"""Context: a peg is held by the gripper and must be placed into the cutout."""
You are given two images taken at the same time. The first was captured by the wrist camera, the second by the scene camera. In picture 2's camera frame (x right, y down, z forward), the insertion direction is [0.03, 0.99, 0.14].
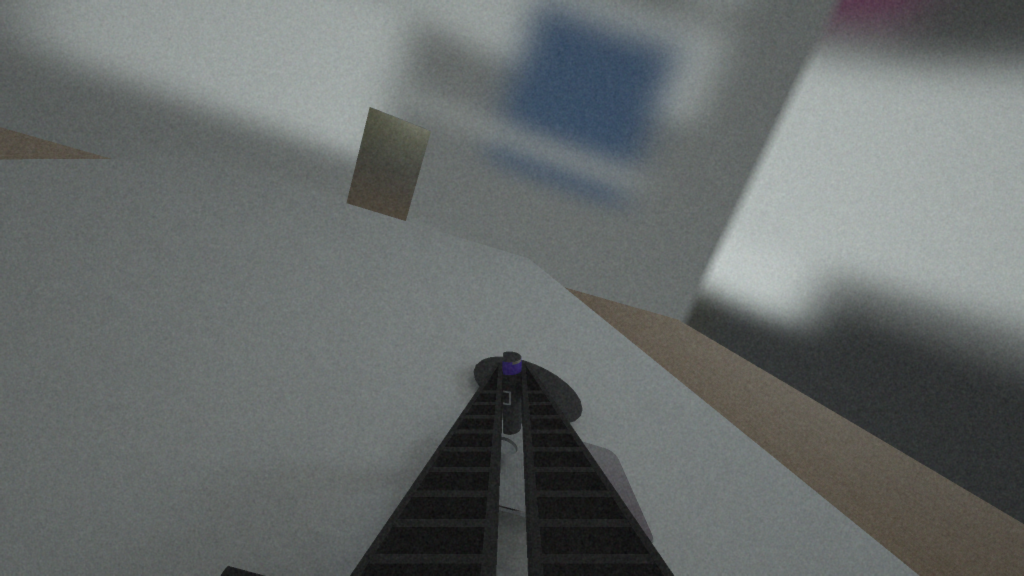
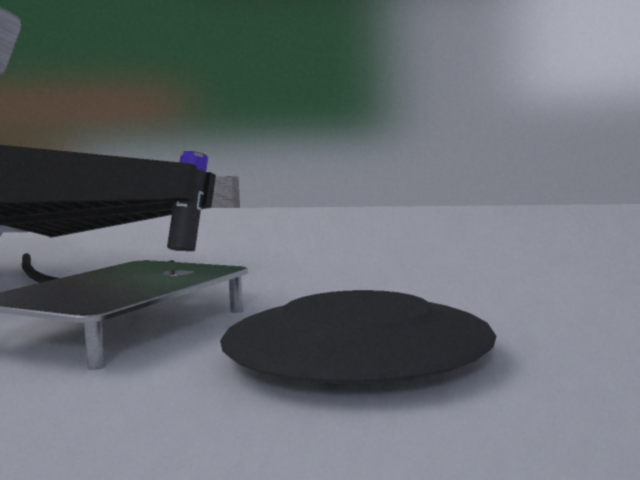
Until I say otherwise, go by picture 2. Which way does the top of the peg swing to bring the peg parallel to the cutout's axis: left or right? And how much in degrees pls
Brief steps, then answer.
Tip at (180,249)
30 mm back along its center line: (192,173)
If it were straight, that would be at (175,170)
The difference has a component of 16.1 px right
At about 2.7 px/mm, that's 16.1 / 2.7 = 6.0 mm
Its top leans asin(6.0 / 30) = 12° that way, so its tip points left
Answer: left, 12°
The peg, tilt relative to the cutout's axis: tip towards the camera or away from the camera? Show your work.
If it were straight, the peg would be seen about 82° from end-on
It's seen about 97° from end-on
Its top leans 97 - 82 = 15° away from the camera, so its tip points towards the camera
Answer: towards
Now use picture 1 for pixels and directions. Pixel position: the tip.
(509,428)
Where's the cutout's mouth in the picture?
(505,445)
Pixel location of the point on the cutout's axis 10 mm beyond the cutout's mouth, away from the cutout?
(512,427)
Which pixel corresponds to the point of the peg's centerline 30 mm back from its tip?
(509,371)
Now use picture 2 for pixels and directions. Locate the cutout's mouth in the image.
(178,272)
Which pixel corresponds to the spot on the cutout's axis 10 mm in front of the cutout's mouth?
(176,246)
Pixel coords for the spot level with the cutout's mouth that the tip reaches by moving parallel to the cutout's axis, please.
(182,272)
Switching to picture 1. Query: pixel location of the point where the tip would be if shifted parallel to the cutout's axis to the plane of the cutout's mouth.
(503,443)
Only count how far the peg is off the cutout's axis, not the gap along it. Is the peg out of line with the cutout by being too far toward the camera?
No
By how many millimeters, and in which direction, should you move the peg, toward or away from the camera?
1.2 mm toward the camera
